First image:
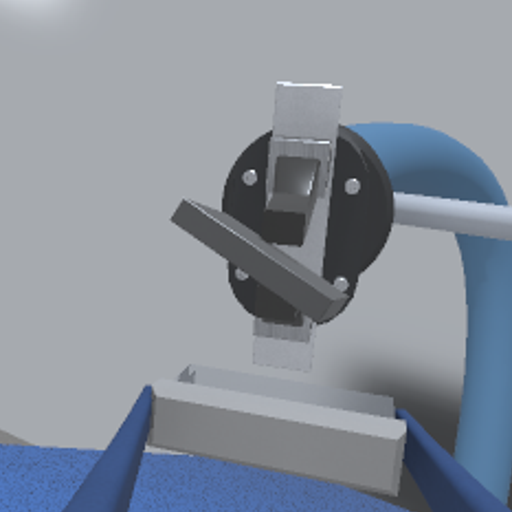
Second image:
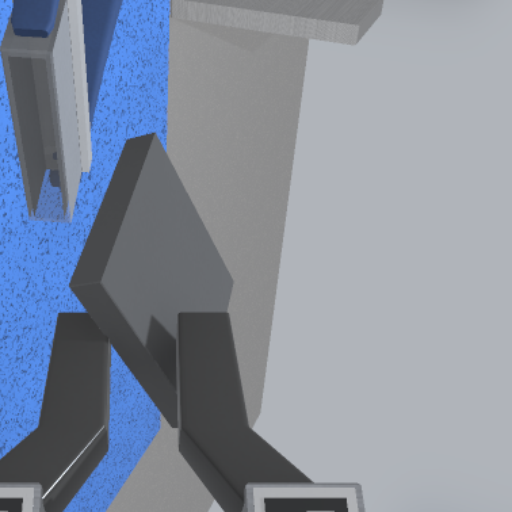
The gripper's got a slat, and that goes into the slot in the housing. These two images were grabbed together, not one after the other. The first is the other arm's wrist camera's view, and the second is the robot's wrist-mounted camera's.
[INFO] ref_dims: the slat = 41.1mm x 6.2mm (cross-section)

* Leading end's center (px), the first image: (248, 258)
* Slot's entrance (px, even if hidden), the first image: (285, 399)
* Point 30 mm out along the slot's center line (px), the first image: (300, 363)
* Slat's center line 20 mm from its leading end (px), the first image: (266, 261)
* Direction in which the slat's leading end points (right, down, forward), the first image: [-0.31, -0.03, -0.95]
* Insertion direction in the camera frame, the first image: [-0.27, 0.12, -0.96]
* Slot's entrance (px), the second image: (39, 147)
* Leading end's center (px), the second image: (184, 214)
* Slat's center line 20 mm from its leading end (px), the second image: (162, 286)
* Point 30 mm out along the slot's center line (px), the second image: (9, 266)
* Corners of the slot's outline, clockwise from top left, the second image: (7, 56), (45, 58), (64, 219), (34, 217)
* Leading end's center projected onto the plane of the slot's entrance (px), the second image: (185, 200)
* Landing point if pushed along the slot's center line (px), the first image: (244, 260)

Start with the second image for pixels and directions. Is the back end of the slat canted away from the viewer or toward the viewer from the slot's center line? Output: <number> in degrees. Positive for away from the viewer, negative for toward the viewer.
-2.5

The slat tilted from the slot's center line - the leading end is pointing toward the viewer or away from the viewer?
Away

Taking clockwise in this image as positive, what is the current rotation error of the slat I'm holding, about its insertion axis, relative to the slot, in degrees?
-26.8°

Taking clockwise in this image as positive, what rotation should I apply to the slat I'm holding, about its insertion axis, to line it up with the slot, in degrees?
+26.8°

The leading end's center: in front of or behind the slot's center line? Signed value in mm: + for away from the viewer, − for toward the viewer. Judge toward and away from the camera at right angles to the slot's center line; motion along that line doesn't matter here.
8

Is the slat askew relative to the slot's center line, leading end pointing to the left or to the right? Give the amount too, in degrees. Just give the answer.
Right, 8.3 deg

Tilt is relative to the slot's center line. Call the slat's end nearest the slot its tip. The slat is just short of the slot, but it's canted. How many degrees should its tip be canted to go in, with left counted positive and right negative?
+8.3°

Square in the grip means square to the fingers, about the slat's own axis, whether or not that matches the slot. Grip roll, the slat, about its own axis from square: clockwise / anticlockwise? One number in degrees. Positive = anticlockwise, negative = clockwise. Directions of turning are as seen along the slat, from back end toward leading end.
26.1

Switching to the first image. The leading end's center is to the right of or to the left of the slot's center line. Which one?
Left

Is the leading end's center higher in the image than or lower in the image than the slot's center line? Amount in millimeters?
Higher, 30 mm

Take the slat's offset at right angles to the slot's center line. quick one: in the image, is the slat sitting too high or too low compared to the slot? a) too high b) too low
a
